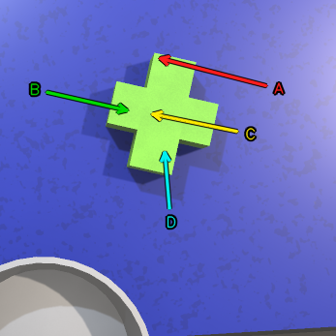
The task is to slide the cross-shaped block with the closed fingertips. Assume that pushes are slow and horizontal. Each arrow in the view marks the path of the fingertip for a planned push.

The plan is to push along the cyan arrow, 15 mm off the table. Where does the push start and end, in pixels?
From [169, 208] to [164, 152]

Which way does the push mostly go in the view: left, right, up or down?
up

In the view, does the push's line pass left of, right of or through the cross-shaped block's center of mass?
Through it

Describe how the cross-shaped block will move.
It slides along with almost no turn.
